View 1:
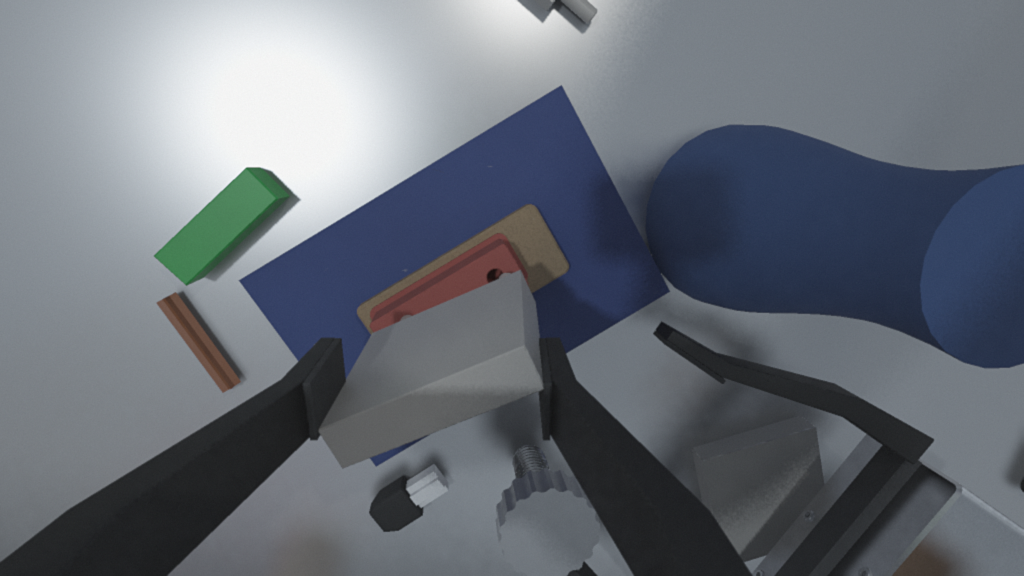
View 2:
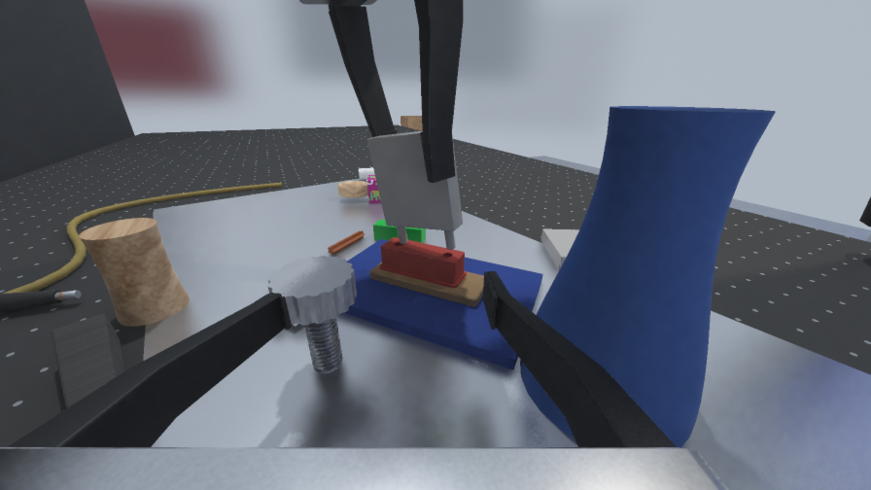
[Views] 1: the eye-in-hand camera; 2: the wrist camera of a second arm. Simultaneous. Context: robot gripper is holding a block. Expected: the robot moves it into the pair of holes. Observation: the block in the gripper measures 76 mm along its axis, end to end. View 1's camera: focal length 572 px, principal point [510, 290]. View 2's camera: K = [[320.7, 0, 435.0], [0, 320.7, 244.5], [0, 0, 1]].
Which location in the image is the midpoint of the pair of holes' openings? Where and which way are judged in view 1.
[449, 305]
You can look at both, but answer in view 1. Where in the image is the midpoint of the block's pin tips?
[457, 301]
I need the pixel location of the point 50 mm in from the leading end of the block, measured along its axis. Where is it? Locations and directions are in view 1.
[441, 362]
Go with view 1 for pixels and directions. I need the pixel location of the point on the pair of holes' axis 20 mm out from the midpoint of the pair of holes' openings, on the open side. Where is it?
[449, 319]
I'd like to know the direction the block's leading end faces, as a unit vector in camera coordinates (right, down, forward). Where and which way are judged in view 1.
[0.00, -0.33, 0.95]
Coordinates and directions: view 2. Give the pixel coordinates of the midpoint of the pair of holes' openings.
[421, 248]
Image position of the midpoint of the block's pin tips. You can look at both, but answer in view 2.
[426, 245]
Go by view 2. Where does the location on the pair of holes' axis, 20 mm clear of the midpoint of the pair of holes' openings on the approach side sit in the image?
[421, 222]
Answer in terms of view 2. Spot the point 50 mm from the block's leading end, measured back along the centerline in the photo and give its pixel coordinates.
[414, 175]
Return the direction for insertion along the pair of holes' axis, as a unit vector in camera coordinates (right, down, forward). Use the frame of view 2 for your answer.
[-0.01, 0.90, 0.43]
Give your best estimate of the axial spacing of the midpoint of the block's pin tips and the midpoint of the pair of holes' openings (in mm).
3 mm
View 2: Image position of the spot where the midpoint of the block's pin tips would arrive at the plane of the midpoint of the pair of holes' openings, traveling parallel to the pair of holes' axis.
[426, 249]
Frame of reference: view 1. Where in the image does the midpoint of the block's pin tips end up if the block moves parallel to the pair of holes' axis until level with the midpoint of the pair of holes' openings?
[457, 299]
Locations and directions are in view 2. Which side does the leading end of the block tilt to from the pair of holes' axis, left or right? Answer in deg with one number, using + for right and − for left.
9
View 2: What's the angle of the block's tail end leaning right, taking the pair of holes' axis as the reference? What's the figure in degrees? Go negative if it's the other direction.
-9
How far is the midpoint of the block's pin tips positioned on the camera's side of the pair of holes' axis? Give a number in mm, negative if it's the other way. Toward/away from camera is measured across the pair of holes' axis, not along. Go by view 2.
1
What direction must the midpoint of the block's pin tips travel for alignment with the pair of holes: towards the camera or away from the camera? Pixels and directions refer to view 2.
Away
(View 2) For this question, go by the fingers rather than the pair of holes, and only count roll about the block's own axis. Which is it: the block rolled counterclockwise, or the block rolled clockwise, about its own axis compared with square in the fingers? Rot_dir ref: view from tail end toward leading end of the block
Counterclockwise
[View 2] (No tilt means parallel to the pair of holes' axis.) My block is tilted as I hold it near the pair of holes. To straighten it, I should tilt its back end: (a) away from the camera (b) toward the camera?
b
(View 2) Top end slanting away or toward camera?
away
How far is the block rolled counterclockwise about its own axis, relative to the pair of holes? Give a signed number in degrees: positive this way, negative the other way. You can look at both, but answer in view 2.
-6
